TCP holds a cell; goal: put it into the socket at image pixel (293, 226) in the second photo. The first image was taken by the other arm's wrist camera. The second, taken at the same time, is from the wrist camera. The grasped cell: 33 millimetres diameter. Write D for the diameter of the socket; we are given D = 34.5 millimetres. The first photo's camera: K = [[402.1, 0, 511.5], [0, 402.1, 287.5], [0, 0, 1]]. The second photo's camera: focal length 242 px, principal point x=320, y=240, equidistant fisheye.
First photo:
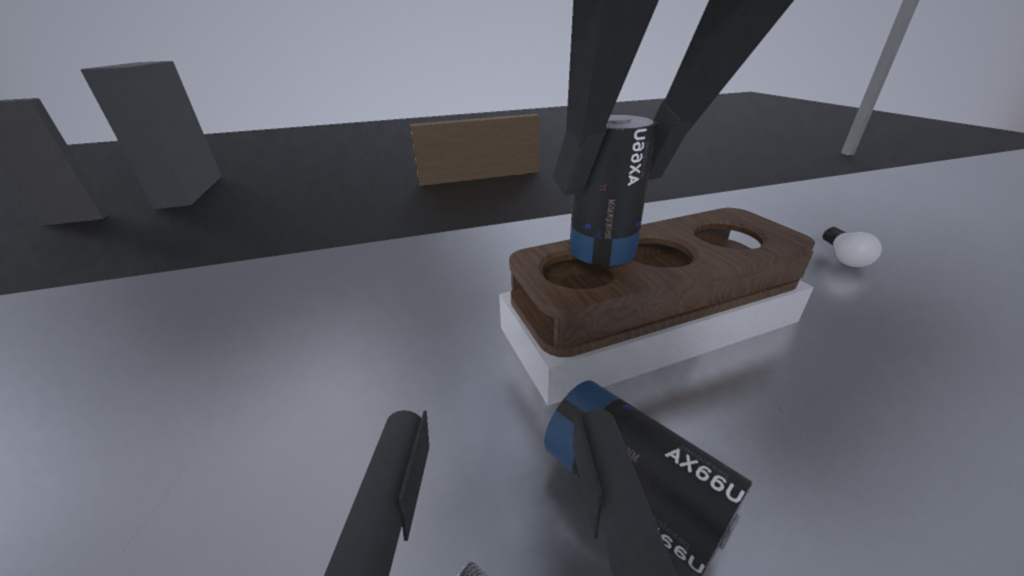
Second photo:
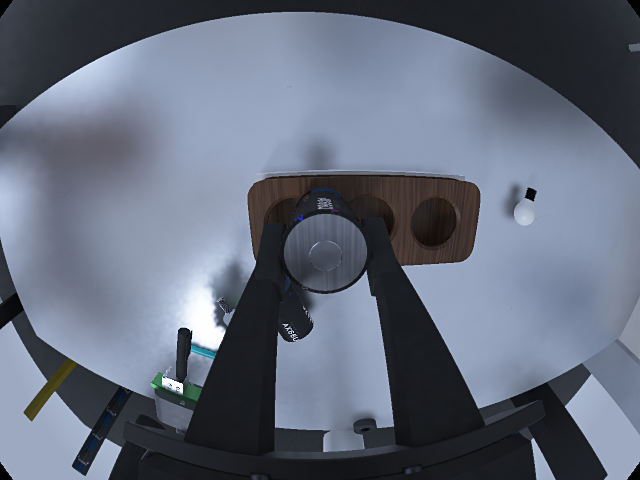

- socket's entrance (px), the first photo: x=578, y=267
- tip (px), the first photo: x=602, y=250
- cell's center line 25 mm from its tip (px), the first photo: x=607, y=202
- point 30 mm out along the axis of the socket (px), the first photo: x=582, y=208
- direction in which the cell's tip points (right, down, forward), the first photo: [0.02, 0.84, 0.54]
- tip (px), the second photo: x=322, y=215
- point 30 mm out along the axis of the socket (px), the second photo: x=288, y=242
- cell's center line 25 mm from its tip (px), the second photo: x=323, y=226
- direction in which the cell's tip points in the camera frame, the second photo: [-0.01, -0.33, 0.94]
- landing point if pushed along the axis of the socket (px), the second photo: x=322, y=214
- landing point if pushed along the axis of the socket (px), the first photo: x=601, y=254

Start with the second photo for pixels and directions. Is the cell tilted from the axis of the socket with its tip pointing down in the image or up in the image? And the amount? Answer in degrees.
0°

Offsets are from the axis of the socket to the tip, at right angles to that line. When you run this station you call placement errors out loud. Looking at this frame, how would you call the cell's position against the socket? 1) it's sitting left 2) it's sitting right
2

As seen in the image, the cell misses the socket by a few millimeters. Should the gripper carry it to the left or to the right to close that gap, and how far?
To the left, 17.3 mm

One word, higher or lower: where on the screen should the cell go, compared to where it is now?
lower
